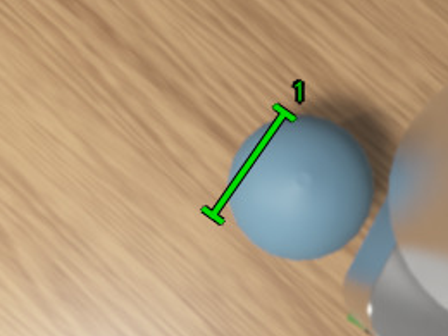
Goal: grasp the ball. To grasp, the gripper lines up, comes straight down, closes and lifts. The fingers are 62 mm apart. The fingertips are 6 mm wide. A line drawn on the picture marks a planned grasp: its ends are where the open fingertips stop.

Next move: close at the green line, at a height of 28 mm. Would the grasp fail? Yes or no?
Yes
